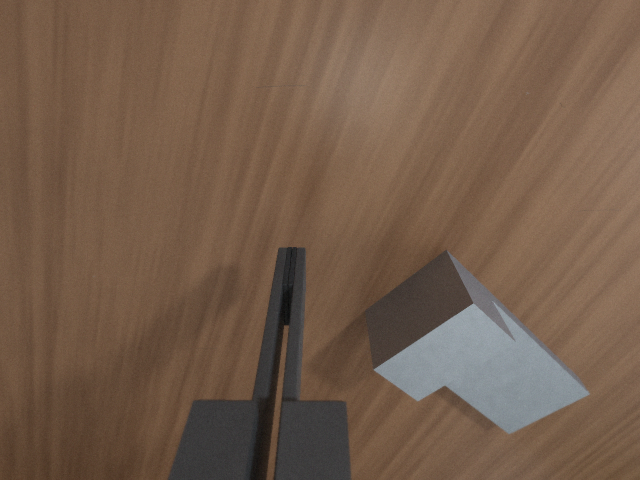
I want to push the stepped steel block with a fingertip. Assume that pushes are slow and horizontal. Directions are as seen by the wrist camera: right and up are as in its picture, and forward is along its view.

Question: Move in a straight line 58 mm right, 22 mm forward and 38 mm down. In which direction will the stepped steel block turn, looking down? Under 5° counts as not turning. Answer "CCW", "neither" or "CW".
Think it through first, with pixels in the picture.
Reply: The push goes from [292, 266] to [426, 347].
In the picture, it goes mostly right.
The center of mass is at [466, 347]. Projected to the push's height, it's at [481, 382].
The push's line passes through the center of mass.
Pushing right, through the center of mass, slides it with almost no turn.
Answer: neither

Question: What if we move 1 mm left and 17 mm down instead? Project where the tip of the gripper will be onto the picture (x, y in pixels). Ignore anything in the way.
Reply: [290, 310]
